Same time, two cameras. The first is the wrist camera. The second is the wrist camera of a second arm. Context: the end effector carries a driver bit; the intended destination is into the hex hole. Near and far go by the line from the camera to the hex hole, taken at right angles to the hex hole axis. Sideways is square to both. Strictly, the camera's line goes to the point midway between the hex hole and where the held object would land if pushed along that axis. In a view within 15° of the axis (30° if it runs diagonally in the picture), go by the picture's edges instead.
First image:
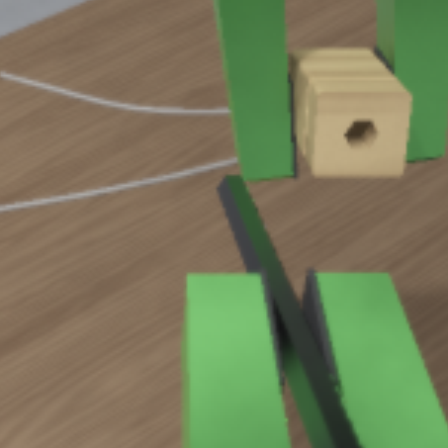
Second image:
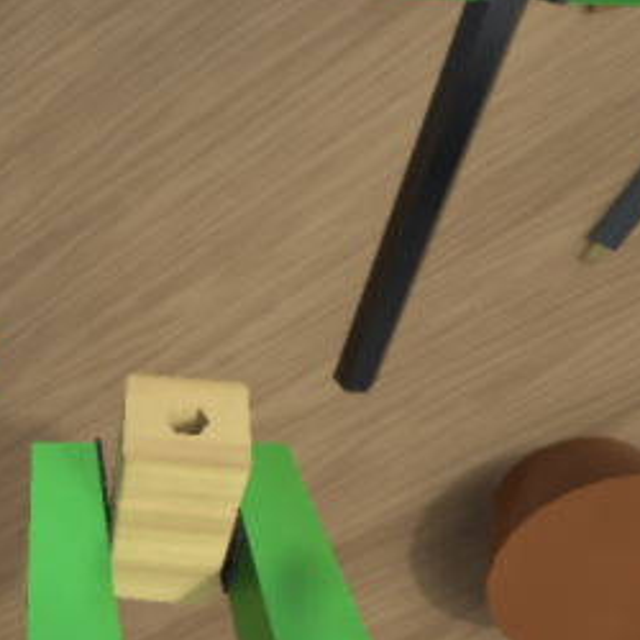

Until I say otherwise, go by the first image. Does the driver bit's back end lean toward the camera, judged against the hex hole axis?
Yes
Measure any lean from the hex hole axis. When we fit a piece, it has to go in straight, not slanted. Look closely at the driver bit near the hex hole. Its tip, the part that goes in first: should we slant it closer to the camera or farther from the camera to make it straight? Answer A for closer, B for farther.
A
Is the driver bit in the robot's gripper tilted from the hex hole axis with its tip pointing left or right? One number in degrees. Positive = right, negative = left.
-1
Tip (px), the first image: x=232, y=188
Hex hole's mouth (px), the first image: x=361, y=135
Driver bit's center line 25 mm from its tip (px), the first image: x=260, y=257
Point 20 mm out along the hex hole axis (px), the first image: x=399, y=188
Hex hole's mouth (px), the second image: x=187, y=419
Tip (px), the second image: x=353, y=380
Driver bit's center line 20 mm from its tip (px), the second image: x=415, y=215
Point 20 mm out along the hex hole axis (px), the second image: x=222, y=250
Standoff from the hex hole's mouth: 0.2 mm
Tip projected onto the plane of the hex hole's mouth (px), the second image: x=352, y=382
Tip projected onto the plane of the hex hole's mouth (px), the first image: x=232, y=187
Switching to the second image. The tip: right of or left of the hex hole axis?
Right
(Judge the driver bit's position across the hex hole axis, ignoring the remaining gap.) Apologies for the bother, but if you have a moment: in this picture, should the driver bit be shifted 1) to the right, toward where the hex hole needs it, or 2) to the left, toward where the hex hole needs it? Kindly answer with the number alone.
2
